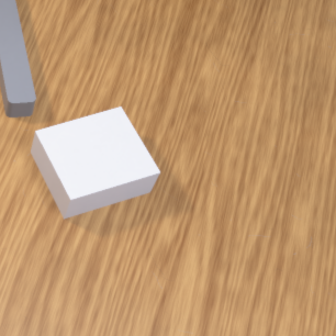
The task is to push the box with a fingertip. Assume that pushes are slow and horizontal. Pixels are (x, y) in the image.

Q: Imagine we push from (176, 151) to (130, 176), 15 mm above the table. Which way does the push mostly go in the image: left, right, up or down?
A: left

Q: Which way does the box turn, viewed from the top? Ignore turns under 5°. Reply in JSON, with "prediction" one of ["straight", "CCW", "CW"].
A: {"prediction": "CW"}
